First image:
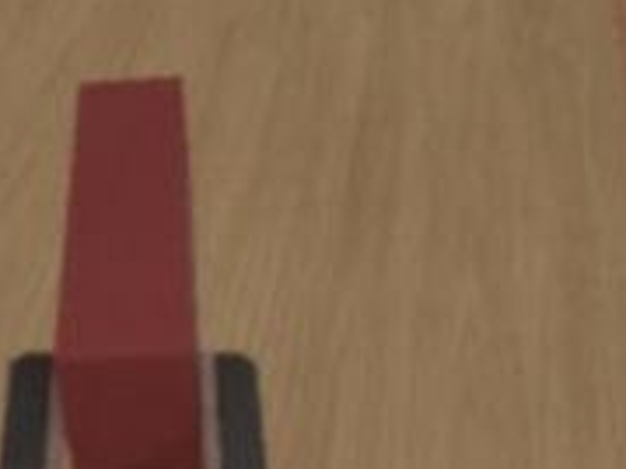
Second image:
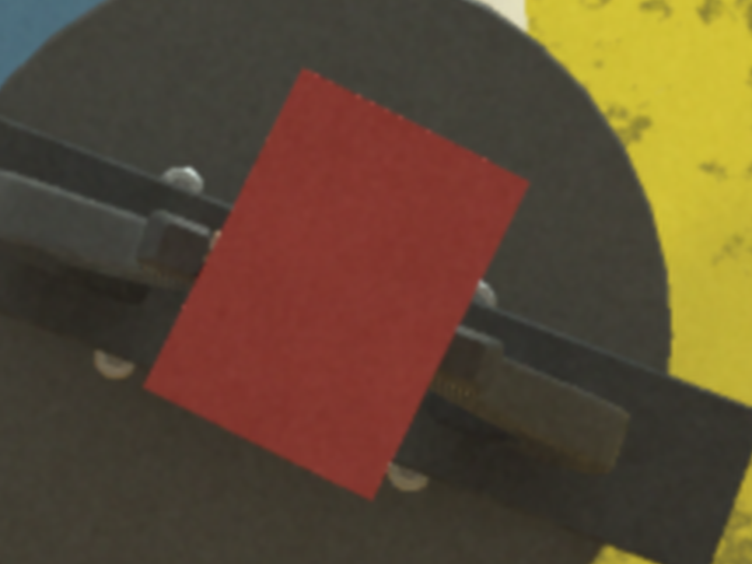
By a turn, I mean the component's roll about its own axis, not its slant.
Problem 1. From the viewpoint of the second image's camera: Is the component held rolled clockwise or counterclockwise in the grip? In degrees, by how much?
Clockwise, 5°
